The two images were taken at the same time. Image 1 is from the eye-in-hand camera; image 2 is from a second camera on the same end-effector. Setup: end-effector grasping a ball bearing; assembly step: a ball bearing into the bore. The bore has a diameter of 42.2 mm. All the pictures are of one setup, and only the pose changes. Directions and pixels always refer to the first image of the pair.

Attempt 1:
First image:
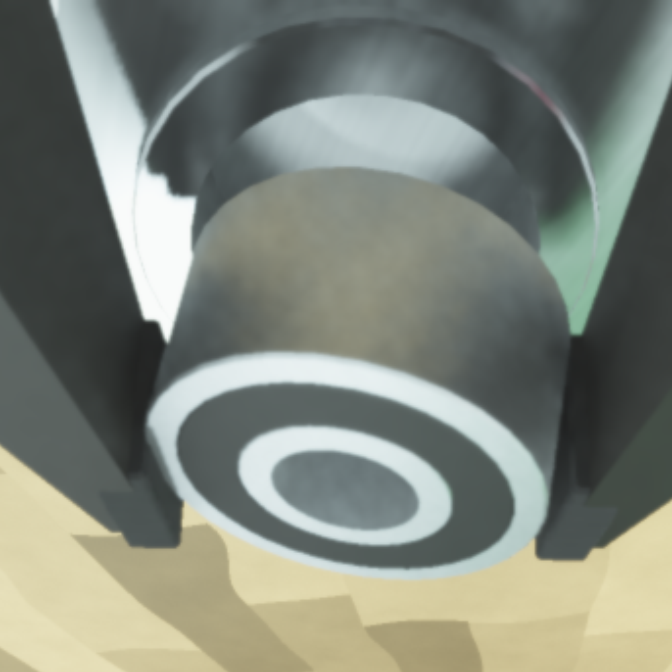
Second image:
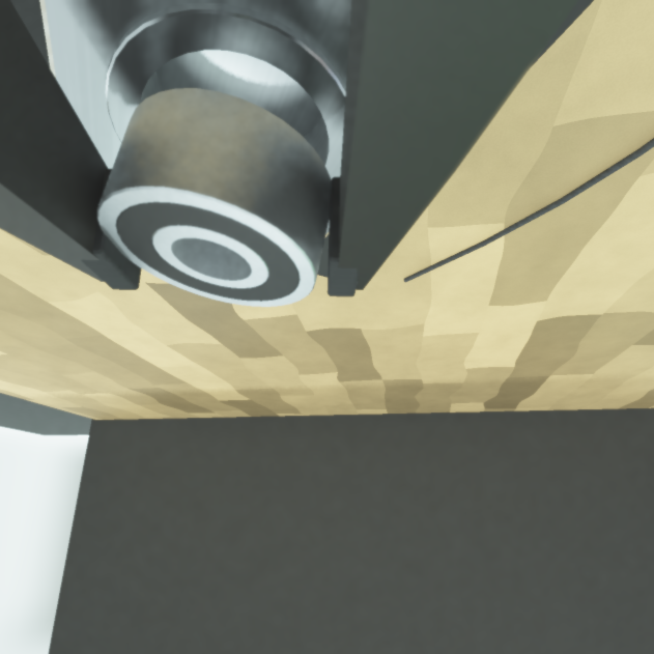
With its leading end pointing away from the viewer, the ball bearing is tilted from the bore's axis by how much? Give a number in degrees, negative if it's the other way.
-3

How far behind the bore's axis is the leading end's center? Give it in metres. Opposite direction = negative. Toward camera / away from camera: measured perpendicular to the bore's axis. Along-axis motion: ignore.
-0.0057

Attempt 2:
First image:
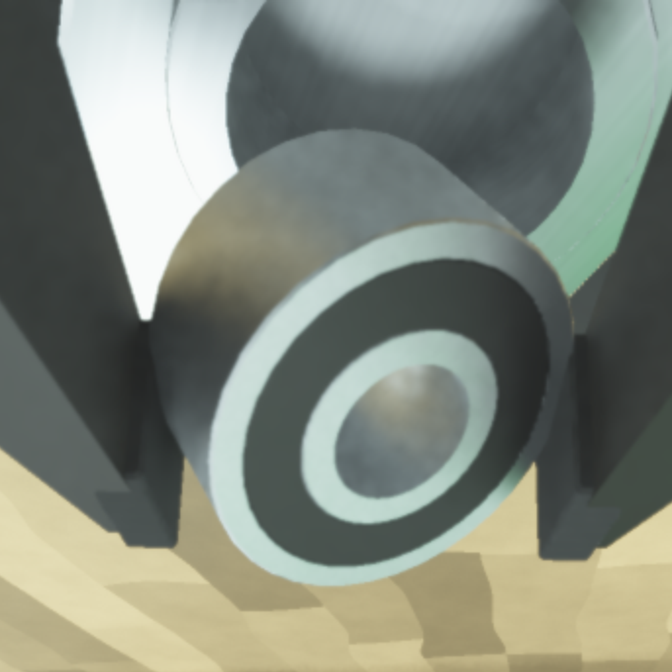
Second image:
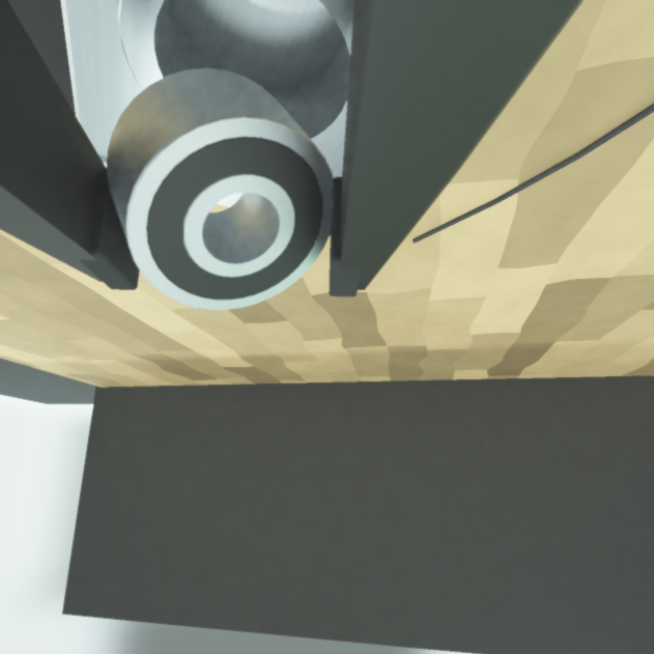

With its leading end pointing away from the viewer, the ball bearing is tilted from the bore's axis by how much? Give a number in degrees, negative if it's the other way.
21

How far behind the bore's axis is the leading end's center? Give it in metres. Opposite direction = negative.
0.0046

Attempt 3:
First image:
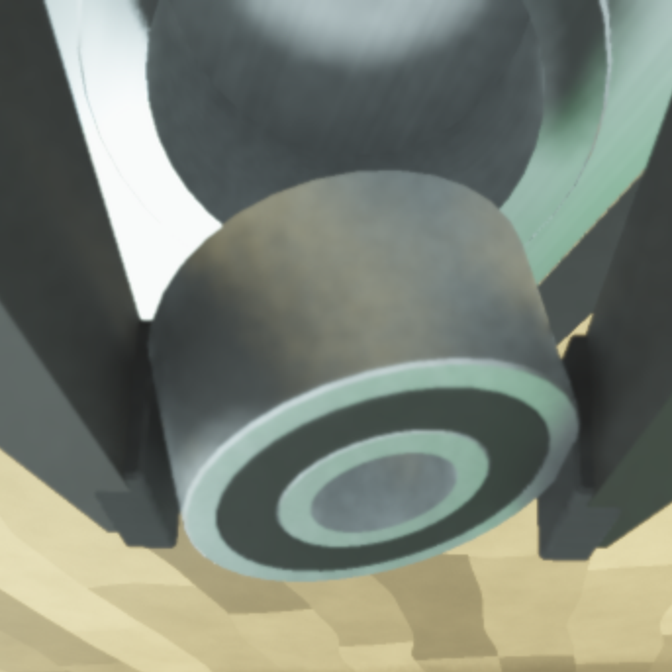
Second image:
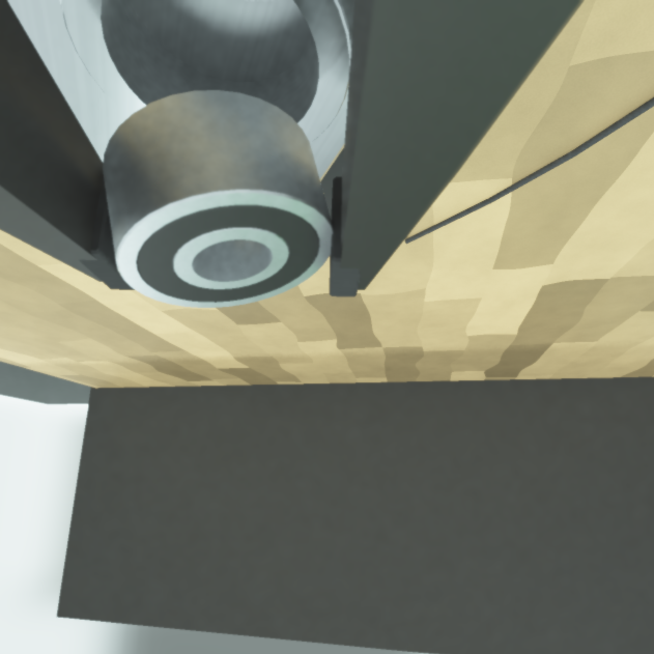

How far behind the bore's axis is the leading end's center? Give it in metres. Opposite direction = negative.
0.0063

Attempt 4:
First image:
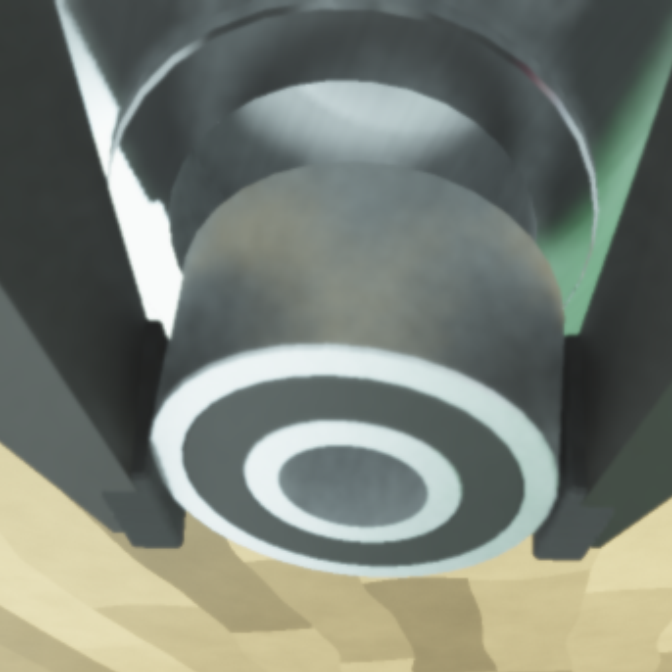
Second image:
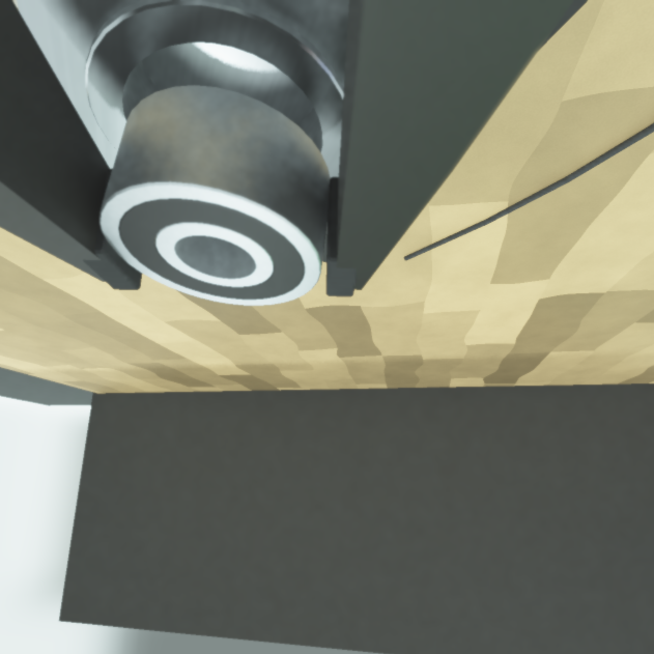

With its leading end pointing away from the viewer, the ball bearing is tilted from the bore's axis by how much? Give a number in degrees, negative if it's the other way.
3

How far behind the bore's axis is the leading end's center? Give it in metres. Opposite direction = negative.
-0.0024

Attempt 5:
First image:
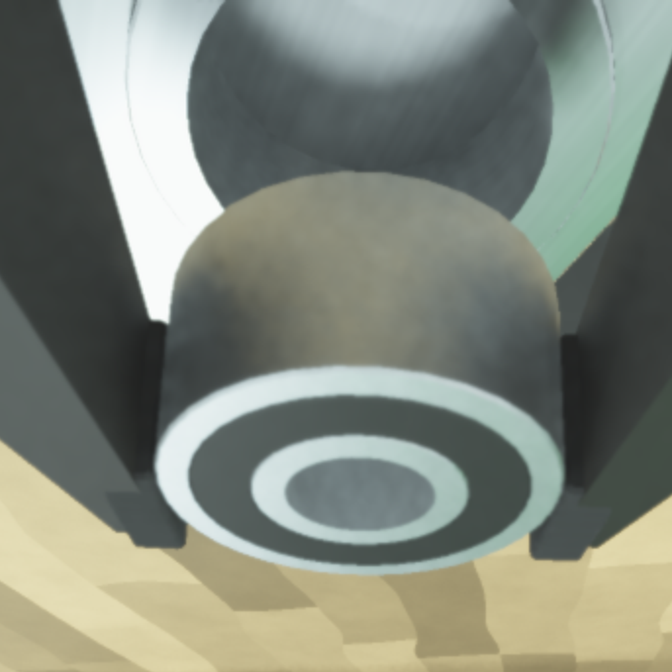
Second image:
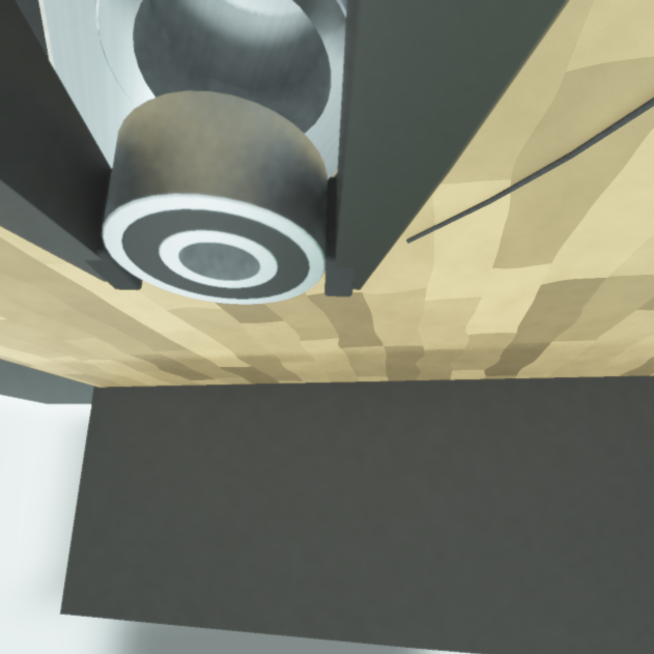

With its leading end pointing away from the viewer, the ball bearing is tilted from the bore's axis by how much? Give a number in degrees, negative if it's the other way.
0

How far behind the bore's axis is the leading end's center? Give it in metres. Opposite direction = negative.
0.0000

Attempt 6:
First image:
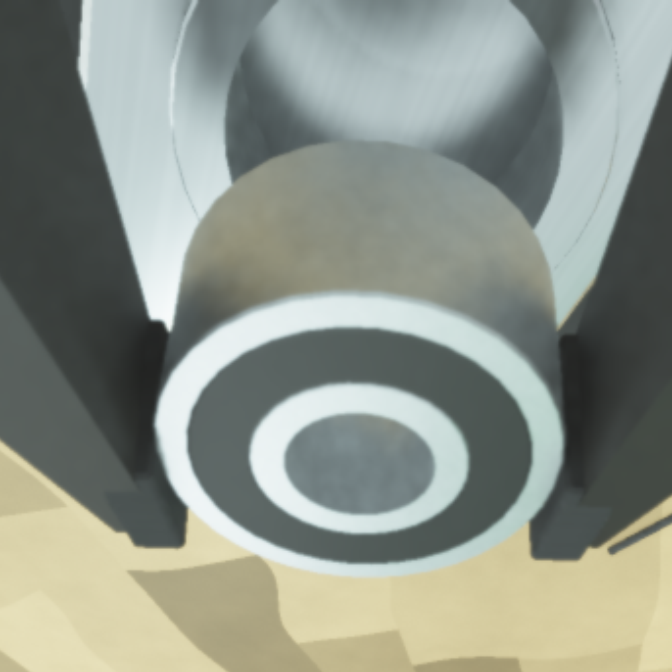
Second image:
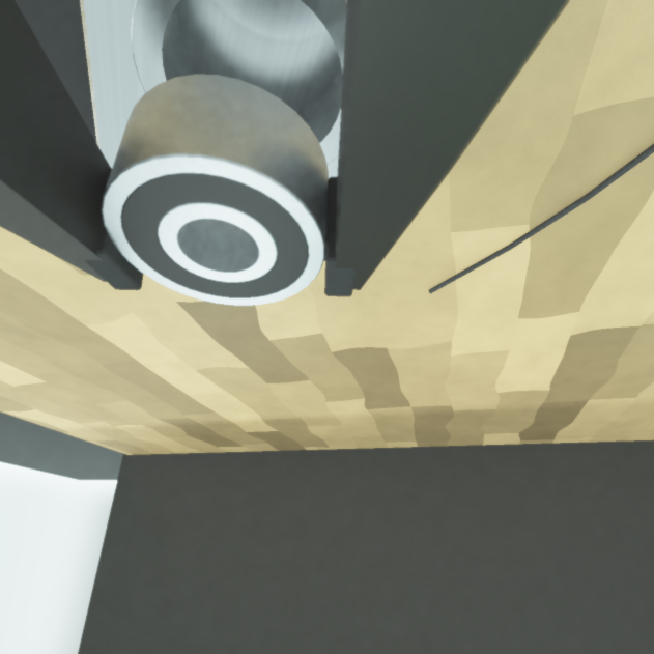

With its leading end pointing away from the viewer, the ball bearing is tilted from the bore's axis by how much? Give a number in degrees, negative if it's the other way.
0

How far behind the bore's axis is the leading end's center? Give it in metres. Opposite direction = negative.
0.0007
